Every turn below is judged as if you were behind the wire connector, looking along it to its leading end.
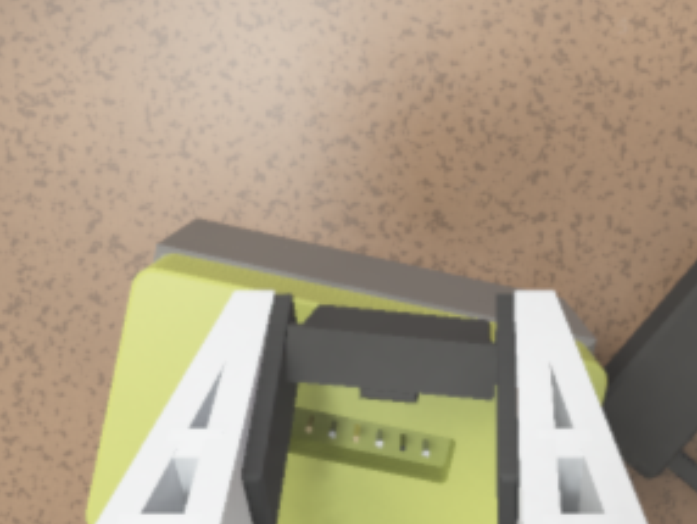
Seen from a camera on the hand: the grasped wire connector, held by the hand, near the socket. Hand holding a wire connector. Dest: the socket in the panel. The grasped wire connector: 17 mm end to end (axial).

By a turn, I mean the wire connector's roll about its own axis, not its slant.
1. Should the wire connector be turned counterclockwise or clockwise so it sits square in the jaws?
counterclockwise
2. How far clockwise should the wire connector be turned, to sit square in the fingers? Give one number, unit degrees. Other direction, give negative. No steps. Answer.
-6
